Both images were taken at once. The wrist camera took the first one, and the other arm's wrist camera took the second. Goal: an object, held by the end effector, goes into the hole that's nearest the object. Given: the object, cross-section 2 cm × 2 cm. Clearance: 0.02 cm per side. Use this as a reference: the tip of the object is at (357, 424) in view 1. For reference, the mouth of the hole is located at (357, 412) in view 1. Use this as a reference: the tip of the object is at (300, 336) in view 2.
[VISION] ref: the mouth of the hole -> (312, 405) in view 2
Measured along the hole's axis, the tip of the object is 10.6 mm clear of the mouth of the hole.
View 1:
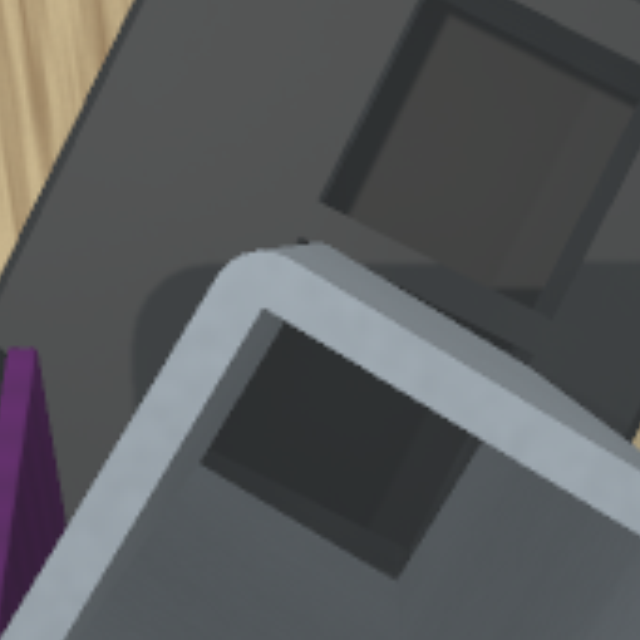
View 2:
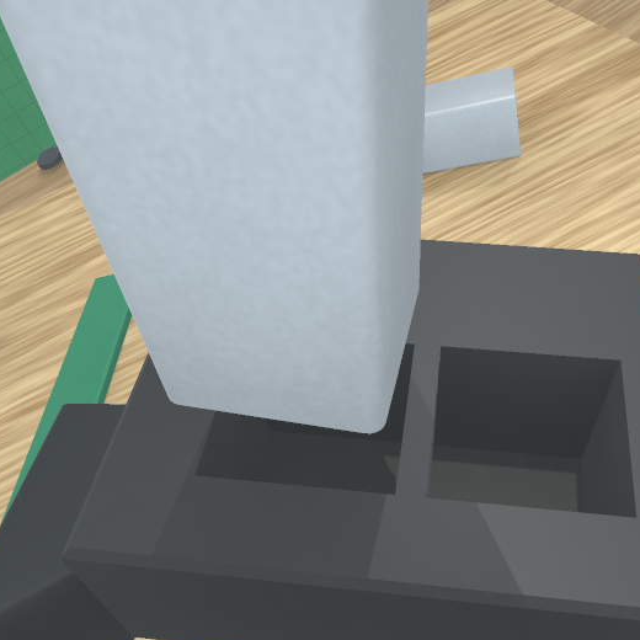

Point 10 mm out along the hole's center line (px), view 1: (357, 423)
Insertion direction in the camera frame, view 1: [0.02, -0.09, 1.00]
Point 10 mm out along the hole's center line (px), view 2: (301, 340)
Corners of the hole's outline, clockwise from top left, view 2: (242, 330), (414, 344), (395, 494), (194, 475)
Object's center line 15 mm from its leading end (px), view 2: (277, 200)
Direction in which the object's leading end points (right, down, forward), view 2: [0.01, 0.57, 0.82]
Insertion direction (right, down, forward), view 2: [0.01, 0.57, 0.82]
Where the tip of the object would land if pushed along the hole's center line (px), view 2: (312, 405)
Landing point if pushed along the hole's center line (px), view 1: (357, 412)
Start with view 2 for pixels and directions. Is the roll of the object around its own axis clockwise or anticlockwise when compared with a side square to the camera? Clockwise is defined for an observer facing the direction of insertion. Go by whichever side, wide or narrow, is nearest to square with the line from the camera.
Clockwise
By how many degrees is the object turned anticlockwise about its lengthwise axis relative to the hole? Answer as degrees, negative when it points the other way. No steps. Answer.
-4.5
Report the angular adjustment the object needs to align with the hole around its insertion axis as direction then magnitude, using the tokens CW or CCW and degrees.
CCW 4.5
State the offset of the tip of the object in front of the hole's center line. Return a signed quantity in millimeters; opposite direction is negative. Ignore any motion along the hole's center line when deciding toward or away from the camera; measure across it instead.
0.0
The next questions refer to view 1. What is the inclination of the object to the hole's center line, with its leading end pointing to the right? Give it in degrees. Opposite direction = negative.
-0.2
